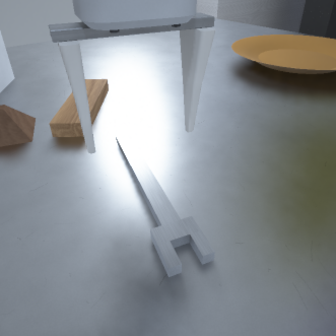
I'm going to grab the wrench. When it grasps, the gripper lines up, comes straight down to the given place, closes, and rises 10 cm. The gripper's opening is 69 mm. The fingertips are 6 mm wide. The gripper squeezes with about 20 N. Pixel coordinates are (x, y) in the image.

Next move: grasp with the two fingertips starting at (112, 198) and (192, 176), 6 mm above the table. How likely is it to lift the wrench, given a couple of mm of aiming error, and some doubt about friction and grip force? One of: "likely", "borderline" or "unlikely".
borderline
